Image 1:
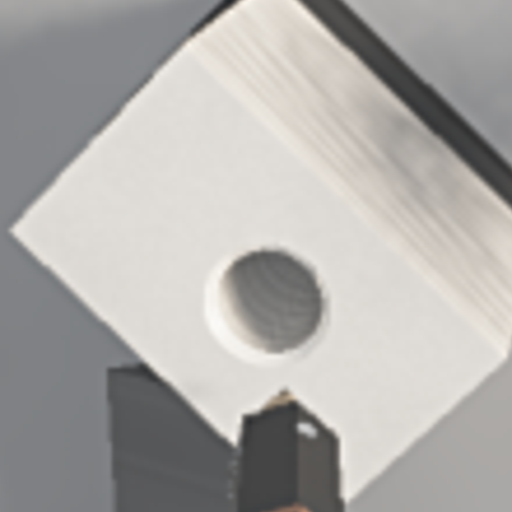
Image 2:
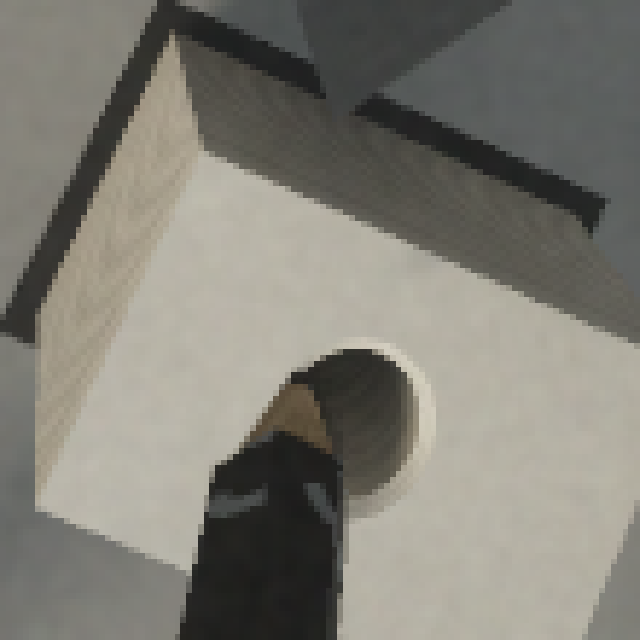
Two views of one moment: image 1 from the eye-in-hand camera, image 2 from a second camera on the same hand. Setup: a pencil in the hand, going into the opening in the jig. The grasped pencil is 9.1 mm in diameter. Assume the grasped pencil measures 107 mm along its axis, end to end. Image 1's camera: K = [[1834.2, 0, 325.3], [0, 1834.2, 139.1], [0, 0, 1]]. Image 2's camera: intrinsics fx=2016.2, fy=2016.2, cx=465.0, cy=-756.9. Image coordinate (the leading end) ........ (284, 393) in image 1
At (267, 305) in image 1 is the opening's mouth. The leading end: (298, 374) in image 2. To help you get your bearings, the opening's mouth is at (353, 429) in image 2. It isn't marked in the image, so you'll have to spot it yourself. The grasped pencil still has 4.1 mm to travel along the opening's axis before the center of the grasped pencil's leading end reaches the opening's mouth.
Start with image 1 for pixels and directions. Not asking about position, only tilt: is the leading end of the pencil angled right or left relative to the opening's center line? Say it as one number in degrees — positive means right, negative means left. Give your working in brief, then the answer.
Leading end at (284, 393)
20 mm back along its center line: (284, 481)
If it were straight, that would be at (225, 494)
The difference has a component of 57.6 px right
At about 12.54 px/mm, that's 57.6 / 12.54 = 4.6 mm
Its back end leans asin(4.6 / 20) = 13° that way, so its leading end points left
Answer: -13
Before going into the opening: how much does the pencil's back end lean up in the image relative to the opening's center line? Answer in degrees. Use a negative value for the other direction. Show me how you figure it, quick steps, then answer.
Leading end at (284, 393)
20 mm back along its center line: (284, 481)
If it were straight, that would be at (225, 494)
The difference has a component of 15.8 px up in the image
At about 11.74 px/mm, that's 15.8 / 11.74 = 1.3 mm
Its back end leans asin(1.3 / 20) = 4° that way, so its leading end points down in the image
Answer: 4
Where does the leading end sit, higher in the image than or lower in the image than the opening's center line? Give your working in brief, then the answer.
Leading end at (284, 393), opening at (267, 305)
Gap along the axis ≈ 4.1 mm
Pushed straight in, it lands at (295, 375)
Its miss has a component of 67.9 px down in the image
Scale that way ≈ 10.38 px/mm
Offset = 67.9 / 10.38 = 6.5 mm
Answer: lower
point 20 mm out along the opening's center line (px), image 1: (206, 393)
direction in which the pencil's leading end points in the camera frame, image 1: [-0.02, -0.20, 0.98]
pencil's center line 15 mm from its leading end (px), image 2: (278, 514)
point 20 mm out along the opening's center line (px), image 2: (402, 576)
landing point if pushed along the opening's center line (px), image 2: (291, 350)
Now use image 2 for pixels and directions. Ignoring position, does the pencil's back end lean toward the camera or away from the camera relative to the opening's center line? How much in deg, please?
4° away
